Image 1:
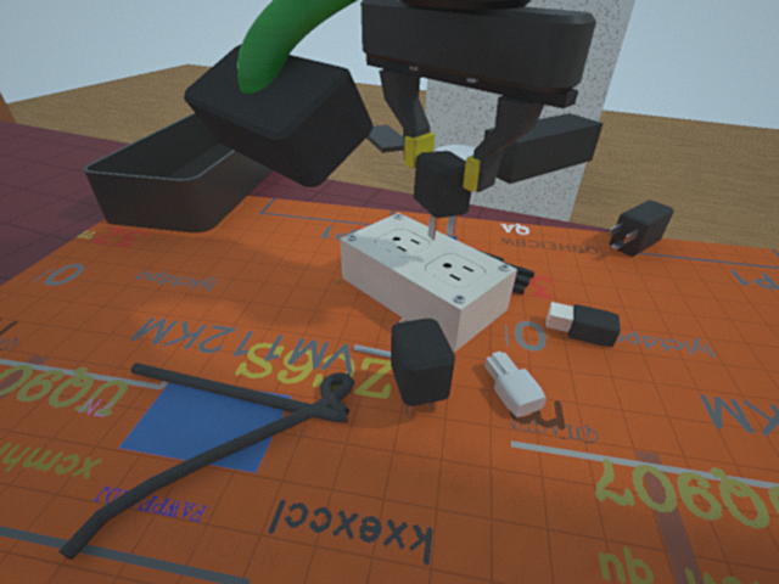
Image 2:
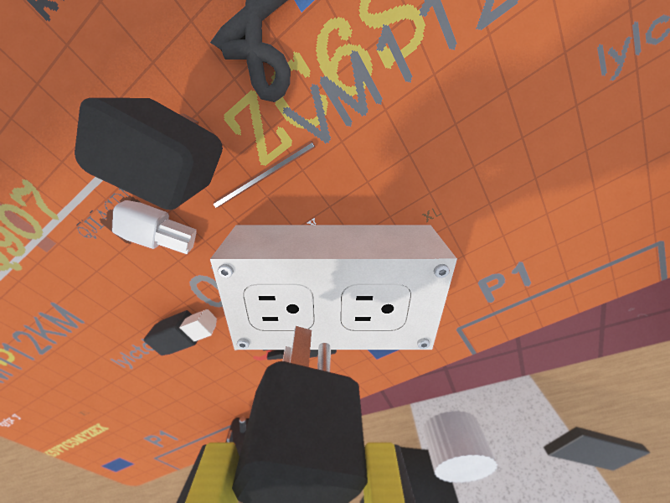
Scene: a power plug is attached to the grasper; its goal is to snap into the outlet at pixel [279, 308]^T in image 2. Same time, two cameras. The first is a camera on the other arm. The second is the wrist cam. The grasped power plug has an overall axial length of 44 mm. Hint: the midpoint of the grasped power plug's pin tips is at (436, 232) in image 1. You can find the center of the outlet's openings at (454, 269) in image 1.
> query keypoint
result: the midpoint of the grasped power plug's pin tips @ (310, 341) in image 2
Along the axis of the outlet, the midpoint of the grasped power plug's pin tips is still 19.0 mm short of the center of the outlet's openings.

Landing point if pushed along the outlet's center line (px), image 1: (434, 259)
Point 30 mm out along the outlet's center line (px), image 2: (264, 369)
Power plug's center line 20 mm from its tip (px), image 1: (440, 201)
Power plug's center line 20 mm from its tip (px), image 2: (306, 395)
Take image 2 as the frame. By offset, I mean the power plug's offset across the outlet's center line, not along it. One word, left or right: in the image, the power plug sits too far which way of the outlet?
right
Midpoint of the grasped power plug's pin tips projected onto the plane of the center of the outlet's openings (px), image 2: (313, 307)
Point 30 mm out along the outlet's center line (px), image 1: (460, 225)
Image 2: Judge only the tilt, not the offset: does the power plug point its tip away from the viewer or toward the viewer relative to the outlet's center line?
Toward
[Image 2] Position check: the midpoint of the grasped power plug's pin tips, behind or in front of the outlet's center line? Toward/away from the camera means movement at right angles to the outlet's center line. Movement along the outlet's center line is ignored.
In front
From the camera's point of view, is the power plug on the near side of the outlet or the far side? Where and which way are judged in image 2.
The near side.
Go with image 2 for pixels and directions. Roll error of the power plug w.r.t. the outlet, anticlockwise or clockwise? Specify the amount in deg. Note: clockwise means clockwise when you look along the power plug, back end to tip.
22 degrees clockwise
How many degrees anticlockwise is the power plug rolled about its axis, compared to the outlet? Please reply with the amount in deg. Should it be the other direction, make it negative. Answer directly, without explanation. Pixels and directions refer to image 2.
-22
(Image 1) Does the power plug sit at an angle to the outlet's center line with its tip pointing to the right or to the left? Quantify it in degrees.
1 degree left
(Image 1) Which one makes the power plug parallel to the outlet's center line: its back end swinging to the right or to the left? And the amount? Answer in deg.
1 degree left
